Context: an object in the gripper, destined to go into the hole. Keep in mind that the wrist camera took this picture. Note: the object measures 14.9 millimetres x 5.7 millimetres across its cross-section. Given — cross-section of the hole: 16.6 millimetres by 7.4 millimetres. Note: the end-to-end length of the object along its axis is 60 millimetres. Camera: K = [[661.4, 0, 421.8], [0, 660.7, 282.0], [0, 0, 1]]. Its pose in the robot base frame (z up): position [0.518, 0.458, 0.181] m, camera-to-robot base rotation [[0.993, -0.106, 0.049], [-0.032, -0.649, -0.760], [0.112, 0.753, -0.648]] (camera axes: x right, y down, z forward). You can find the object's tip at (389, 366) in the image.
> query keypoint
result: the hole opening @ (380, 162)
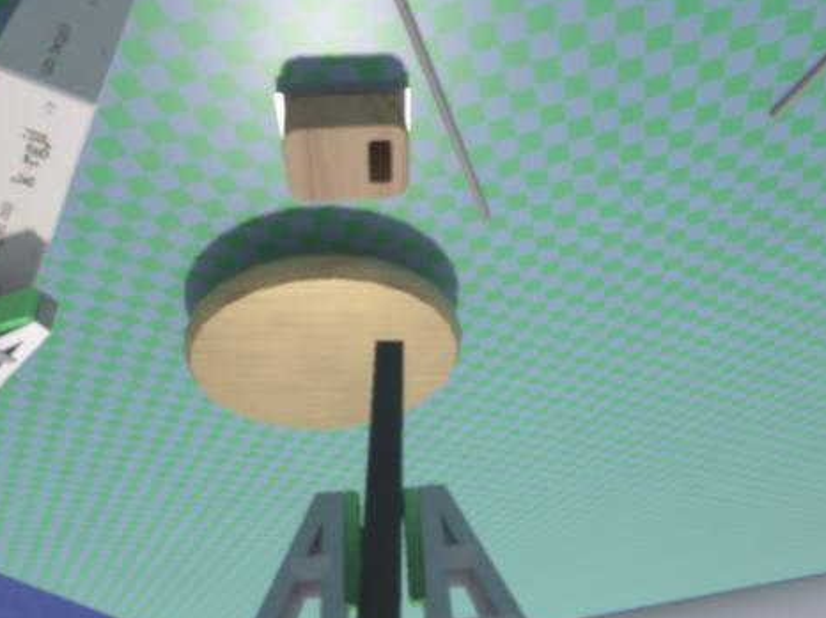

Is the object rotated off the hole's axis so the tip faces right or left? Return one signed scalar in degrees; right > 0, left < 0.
5
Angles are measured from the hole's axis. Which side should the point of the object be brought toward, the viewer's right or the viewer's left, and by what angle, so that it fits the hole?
The viewer's left, 5°
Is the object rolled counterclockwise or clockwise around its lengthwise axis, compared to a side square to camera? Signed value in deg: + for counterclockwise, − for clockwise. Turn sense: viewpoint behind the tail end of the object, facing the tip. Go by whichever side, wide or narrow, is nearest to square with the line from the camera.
2
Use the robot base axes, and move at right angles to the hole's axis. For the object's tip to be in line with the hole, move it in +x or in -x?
+x
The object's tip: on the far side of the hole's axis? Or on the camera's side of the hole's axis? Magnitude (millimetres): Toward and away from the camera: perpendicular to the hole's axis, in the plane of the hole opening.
17.7 mm to the camera's side
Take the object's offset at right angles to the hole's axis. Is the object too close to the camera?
Yes.
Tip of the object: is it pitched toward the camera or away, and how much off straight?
Away, 16°
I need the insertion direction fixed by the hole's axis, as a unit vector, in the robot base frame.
[0.00, 0.00, -1.00]
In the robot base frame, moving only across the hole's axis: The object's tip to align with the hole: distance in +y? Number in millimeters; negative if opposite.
-17.7
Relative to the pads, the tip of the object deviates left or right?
right
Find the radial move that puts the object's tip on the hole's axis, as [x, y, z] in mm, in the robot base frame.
[2.8, -17.7, 0.0]
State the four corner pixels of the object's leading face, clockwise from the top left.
(378, 340), (401, 340), (401, 392), (379, 392)
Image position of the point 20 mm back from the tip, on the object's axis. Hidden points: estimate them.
(387, 442)
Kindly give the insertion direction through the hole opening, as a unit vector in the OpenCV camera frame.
[-0.11, -0.75, 0.65]
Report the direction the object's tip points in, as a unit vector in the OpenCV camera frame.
[-0.02, -0.56, 0.83]
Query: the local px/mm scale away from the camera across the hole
2.6
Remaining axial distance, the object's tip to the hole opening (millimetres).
85.8 mm
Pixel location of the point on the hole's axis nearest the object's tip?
(407, 409)
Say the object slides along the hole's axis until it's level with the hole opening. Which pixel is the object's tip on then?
(365, 114)
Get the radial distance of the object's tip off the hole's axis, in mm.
17.9
